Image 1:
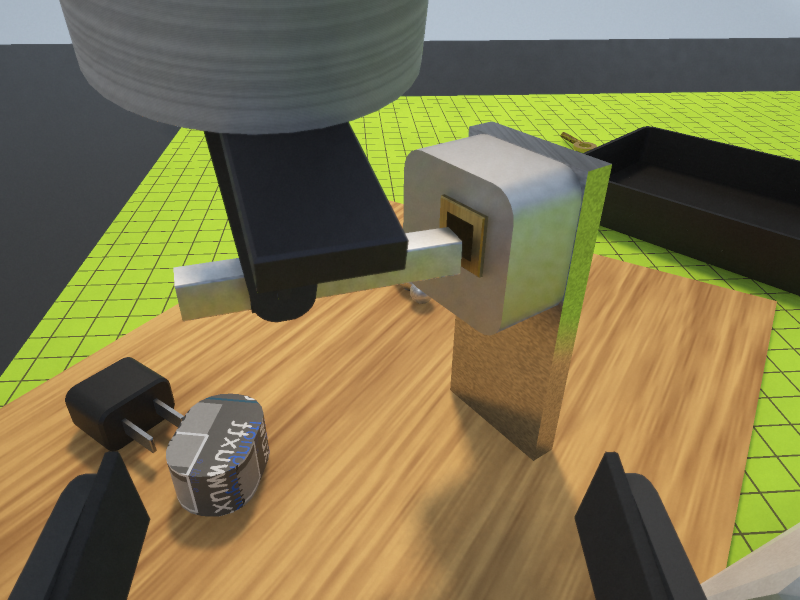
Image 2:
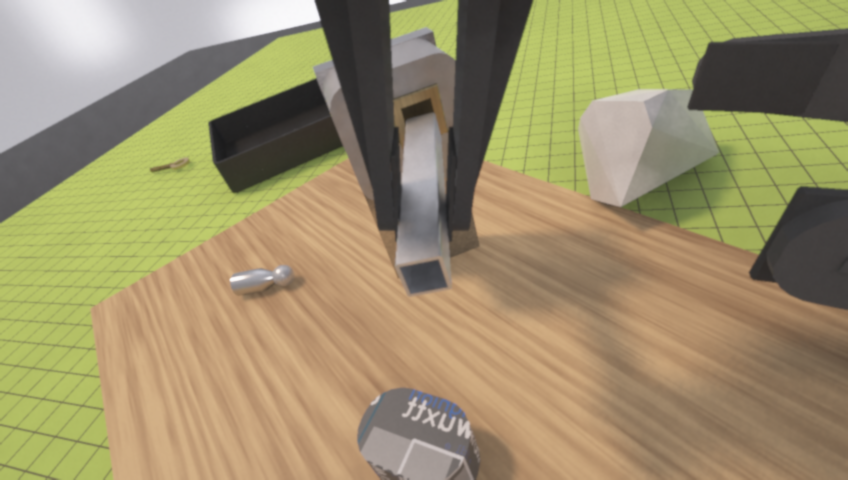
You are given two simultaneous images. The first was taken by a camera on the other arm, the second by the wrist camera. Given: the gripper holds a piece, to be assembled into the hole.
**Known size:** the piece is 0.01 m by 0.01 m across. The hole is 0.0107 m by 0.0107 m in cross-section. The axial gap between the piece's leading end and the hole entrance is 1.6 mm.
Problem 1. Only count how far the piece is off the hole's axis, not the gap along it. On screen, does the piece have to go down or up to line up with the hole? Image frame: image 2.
Up

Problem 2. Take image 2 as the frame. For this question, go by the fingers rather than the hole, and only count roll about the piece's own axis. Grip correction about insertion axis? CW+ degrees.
+15.1°

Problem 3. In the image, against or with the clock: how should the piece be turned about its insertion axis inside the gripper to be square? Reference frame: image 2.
with the clock

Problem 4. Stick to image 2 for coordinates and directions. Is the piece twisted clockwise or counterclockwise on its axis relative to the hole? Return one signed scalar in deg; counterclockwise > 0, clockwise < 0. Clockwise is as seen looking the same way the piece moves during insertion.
1.1

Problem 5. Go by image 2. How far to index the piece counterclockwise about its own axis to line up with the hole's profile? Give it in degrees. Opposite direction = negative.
-1.1

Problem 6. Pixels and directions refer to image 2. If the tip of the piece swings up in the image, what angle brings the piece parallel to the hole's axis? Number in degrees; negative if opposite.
-4.1

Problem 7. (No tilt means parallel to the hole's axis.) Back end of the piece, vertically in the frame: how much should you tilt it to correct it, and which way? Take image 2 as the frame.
4.1°, up

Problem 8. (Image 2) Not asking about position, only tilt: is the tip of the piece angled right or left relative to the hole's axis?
Right

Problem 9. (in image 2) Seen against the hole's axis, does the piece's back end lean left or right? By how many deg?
Left, 16.2 degrees

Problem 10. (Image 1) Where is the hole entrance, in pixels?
[458, 236]

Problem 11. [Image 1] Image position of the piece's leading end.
[453, 250]

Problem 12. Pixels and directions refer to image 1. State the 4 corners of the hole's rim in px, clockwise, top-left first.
[447, 211], [473, 225], [470, 262], [445, 246]

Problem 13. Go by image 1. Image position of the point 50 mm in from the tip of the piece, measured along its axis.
[268, 280]

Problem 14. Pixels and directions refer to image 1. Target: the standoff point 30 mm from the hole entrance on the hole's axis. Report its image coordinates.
[365, 268]

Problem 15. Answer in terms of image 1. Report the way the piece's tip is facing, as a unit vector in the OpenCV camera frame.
[0.95, -0.17, 0.27]

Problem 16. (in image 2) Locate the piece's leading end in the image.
[423, 129]

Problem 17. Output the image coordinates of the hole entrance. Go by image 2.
[419, 118]

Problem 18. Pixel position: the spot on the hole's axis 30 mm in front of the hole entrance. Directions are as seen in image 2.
[448, 153]

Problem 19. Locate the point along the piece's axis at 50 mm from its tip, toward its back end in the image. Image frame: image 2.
[424, 216]

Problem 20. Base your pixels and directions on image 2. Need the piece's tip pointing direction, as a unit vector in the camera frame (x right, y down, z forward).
[0.00, -0.64, 0.77]

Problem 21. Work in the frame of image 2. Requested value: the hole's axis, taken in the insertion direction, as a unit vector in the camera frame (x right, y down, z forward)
[-0.28, -0.56, 0.78]

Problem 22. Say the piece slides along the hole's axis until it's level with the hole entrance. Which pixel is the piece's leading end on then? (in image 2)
[422, 127]

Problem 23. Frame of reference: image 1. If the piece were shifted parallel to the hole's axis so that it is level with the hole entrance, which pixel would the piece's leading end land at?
[458, 248]

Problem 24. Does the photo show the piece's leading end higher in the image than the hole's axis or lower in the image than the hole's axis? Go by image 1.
Lower

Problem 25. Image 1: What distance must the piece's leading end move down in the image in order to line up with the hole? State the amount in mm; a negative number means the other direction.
-3.1
